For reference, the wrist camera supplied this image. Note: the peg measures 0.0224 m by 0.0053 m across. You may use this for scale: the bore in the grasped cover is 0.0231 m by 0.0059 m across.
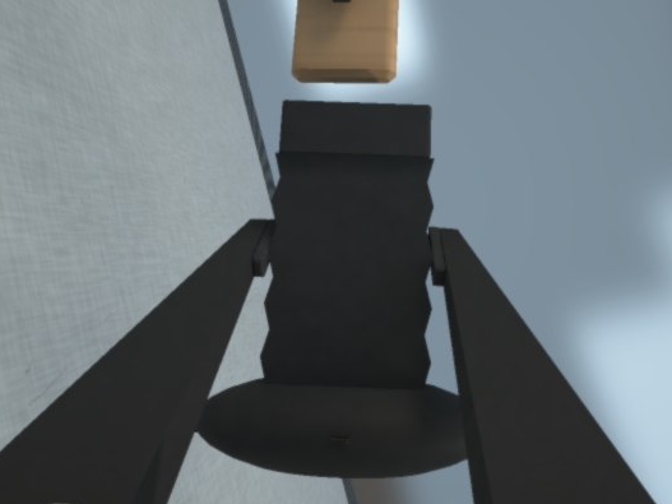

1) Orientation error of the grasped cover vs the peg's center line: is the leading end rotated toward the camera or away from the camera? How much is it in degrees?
toward, 3°
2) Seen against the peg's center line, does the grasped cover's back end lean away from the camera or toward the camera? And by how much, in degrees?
away, 3°
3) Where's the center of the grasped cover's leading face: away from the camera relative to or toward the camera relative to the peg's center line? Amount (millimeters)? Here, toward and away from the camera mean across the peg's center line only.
away, 0.8 mm
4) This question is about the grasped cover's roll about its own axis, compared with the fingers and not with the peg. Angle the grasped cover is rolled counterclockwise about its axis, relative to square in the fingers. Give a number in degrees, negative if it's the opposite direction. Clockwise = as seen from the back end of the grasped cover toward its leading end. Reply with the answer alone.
0
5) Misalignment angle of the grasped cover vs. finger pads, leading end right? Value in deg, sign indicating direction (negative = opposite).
-1
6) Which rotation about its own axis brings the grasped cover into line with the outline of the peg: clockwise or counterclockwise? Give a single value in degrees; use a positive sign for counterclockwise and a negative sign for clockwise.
4
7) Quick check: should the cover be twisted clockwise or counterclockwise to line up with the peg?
counterclockwise
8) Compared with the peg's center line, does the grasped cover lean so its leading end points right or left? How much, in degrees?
left, 1°
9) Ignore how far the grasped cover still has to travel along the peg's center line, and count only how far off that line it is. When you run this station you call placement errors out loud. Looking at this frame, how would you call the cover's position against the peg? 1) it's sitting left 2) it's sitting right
2
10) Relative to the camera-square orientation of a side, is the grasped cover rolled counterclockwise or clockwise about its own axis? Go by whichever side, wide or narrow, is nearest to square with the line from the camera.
counterclockwise
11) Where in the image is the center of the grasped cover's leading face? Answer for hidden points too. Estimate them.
[357, 113]
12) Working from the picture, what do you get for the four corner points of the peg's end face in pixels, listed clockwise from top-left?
[296, 77], [388, 78], [389, 83], [298, 82]
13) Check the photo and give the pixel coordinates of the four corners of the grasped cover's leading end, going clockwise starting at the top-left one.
[281, 99], [432, 104], [425, 125], [291, 120]
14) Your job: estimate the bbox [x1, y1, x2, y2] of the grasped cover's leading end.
[281, 99, 432, 125]
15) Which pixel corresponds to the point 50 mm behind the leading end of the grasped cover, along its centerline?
[346, 359]
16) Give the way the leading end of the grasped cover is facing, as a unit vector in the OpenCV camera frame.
[0.04, -0.98, 0.19]
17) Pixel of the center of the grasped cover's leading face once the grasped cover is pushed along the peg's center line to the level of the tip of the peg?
[359, 83]
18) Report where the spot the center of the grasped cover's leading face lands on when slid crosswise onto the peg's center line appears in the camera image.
[341, 110]
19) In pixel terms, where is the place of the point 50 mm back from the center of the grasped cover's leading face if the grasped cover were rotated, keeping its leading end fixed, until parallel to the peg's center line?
[344, 360]
